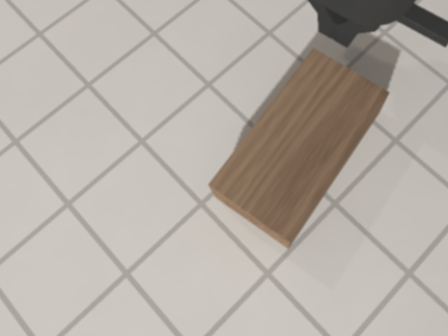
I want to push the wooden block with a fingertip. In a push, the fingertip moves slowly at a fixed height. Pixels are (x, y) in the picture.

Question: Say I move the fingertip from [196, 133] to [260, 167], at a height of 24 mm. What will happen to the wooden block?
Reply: It slides, and turns counterclockwise by about 20° (seen from above).
